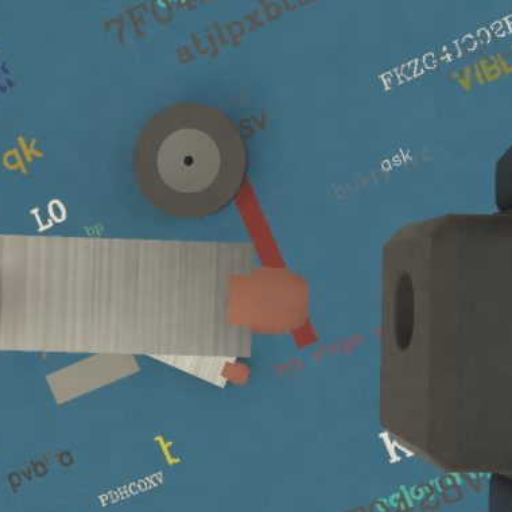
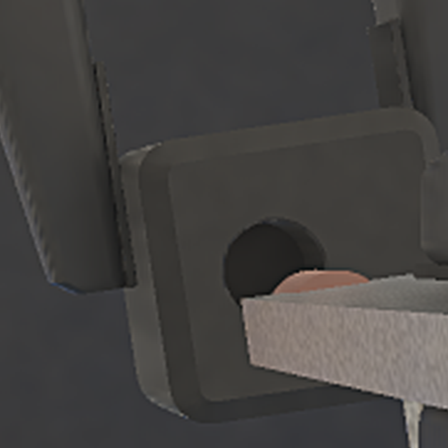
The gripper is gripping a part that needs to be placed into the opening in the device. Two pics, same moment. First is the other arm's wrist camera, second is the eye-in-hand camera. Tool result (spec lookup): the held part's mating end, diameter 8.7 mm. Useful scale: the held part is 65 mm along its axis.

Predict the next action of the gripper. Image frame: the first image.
Move the part 0.9 mm down in the image and 4.0 mm closer to the camera. Then guide it straight in.
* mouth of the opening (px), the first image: (403, 310)
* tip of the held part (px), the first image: (304, 302)
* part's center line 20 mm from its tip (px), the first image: (151, 297)
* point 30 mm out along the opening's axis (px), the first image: (166, 306)
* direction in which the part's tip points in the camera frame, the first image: [1.00, 0.03, 0.04]
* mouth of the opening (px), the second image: (275, 270)
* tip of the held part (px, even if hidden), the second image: (307, 317)
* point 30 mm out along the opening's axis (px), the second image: (373, 275)
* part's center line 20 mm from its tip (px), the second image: (373, 324)
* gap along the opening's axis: 12.0 mm
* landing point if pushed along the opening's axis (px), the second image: (272, 312)
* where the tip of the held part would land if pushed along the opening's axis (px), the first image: (395, 303)
